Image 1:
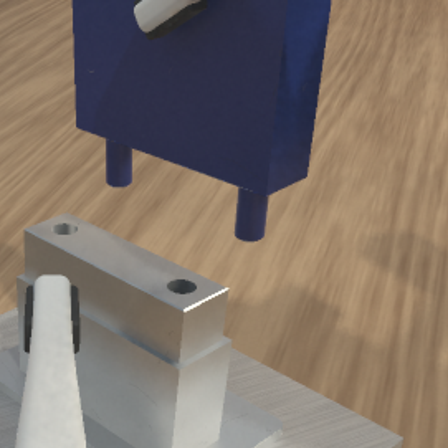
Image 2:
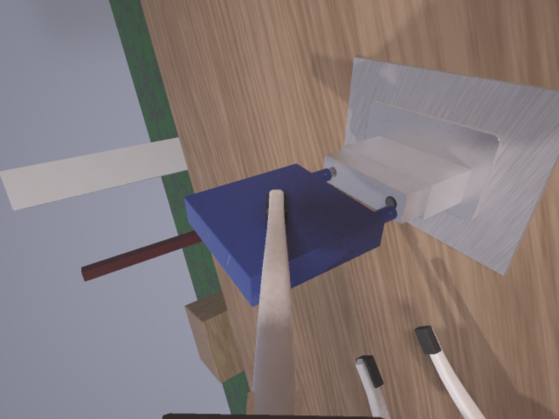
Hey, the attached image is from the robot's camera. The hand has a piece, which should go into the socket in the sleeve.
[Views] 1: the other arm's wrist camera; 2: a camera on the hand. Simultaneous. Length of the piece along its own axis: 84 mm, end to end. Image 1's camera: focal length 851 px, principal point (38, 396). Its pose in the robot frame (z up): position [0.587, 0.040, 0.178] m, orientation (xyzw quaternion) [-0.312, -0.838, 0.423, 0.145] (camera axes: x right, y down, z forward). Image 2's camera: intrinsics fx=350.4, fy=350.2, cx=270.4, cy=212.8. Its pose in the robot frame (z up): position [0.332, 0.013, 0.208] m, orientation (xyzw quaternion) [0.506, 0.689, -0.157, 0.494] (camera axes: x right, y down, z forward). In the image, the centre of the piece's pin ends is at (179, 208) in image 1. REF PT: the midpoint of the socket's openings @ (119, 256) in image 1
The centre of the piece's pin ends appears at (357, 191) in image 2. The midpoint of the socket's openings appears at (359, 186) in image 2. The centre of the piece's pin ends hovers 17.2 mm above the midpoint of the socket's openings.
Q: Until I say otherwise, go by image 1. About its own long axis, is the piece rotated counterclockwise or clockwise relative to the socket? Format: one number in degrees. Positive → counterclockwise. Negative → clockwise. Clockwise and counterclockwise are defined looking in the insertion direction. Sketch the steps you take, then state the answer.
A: Across its tip, its midline runs from (110, 180) to (260, 241)
Matched to the socket, that would run from (109, 180) to (262, 240)
So it's rolled about 1° clockwise
So: -1

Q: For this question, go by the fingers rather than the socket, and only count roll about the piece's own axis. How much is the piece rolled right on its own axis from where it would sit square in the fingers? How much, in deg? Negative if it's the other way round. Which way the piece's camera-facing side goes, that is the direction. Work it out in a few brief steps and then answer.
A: Across its tip, its midline runs from (110, 180) to (260, 241)
Square in the fingers, that would run from (109, 180) to (262, 240)
So it's rolled about 1° left
So: -1

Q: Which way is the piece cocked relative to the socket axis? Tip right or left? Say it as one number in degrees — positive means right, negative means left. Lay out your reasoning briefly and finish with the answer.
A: Tip at (179, 208)
30 mm back along its center line: (184, 97)
If it were straight, that would be at (189, 96)
The difference has a component of 4.6 px left
At about 4.03 px/mm, that's 4.6 / 4.03 = 1.1 mm
Its back end leans asin(1.1 / 30) = 2° that way, so its tip points right
So: +2

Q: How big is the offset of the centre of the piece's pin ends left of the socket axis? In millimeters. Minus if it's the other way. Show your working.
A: Tip at (179, 208), socket at (119, 256)
Gap along the axis ≈ 17.2 mm
Pushed straight in, it lands at (175, 264)
Its miss has a component of 55.7 px right
Scale that way ≈ 3.51 px/mm
Offset = 55.7 / 3.51 = 15.9 mm
So: -15.9

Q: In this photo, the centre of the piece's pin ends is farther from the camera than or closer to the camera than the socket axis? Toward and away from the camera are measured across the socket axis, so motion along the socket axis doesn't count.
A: Closer
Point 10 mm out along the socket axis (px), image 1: (121, 224)
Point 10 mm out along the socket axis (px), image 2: (346, 190)
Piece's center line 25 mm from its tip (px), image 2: (320, 205)
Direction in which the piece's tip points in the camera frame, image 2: [0.85, -0.30, 0.43]
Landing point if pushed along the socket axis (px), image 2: (379, 183)
